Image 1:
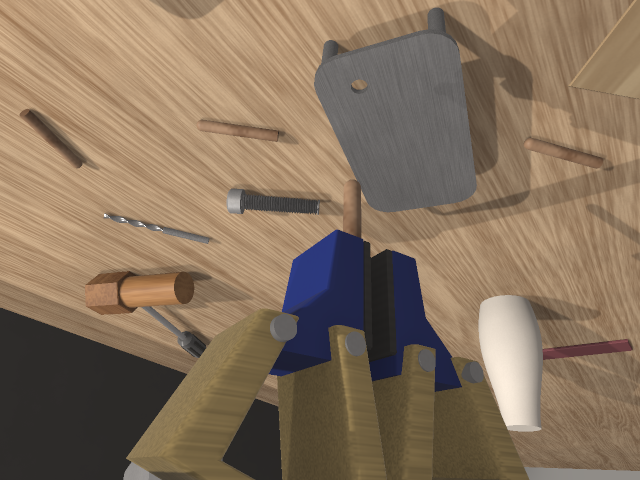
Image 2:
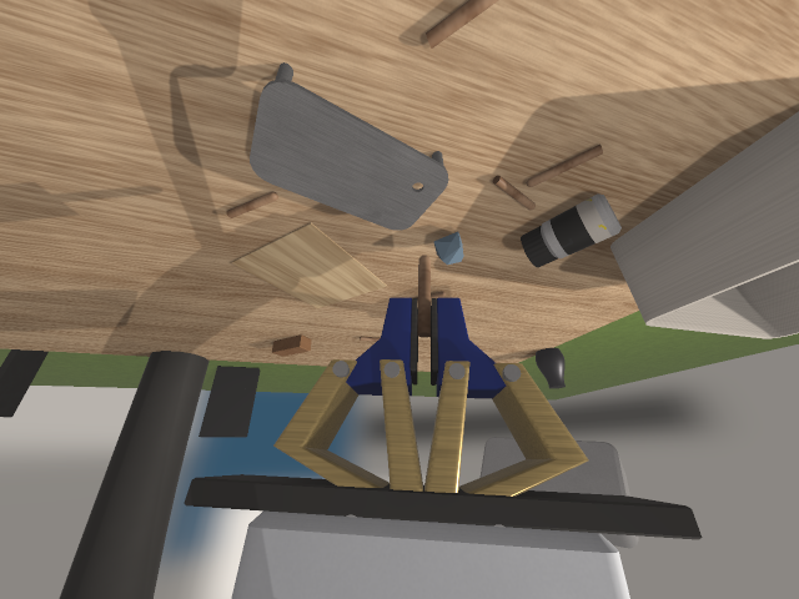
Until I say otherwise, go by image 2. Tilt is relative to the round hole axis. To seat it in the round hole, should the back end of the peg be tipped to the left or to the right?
right
